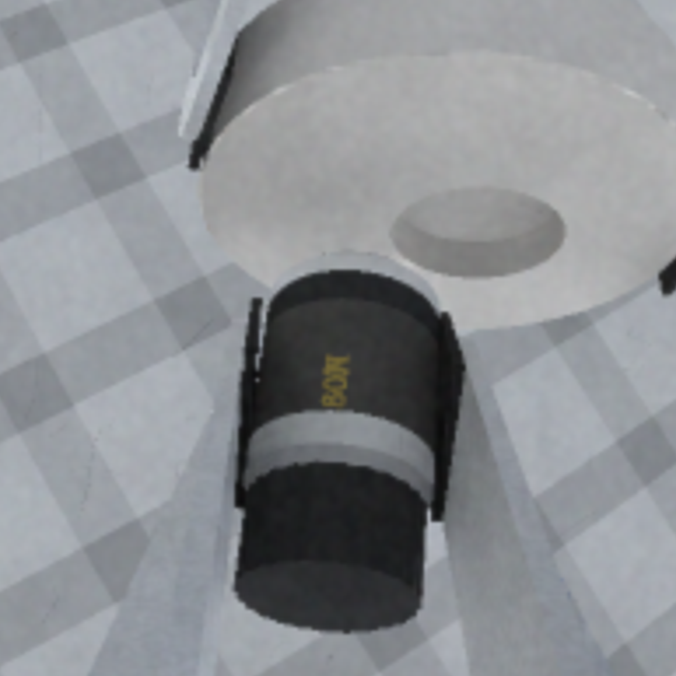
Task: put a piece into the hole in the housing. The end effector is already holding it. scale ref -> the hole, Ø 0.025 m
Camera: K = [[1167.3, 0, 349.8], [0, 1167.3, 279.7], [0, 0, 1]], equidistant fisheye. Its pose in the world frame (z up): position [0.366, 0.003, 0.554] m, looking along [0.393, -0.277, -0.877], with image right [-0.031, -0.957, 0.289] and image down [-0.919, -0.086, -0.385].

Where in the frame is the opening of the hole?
(478, 235)
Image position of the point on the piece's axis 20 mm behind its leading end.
(343, 425)
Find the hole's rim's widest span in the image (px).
174 px
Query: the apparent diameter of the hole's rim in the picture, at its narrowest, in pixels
91 px
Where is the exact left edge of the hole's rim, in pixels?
(391, 234)
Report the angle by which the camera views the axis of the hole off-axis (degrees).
59°
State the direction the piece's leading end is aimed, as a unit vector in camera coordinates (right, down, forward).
[0.08, -0.79, 0.61]
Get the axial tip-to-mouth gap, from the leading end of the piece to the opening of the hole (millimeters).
13.4 mm
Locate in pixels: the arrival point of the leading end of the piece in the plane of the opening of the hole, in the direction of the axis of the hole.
(359, 209)
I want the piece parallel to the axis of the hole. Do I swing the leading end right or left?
Left
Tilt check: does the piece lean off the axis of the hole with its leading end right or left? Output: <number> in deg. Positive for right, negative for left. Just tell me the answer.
2
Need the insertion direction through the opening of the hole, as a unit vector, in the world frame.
[0.99, -0.10, -0.07]
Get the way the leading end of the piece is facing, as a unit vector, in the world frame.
[0.96, -0.17, -0.21]
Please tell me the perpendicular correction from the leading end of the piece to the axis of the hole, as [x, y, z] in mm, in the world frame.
[-1.8, -17.8, -0.4]
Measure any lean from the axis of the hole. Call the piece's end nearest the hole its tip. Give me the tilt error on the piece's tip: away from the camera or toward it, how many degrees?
Away from the camera, 9°
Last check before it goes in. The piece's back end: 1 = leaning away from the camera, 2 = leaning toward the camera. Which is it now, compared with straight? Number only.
2
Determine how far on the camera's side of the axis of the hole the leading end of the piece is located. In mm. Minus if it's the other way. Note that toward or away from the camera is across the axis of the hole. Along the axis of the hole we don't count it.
6.4
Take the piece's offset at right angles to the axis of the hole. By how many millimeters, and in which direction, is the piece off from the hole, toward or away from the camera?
6.4 mm toward the camera
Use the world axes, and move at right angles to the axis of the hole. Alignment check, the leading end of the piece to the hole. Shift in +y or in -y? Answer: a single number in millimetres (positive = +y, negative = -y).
-17.8
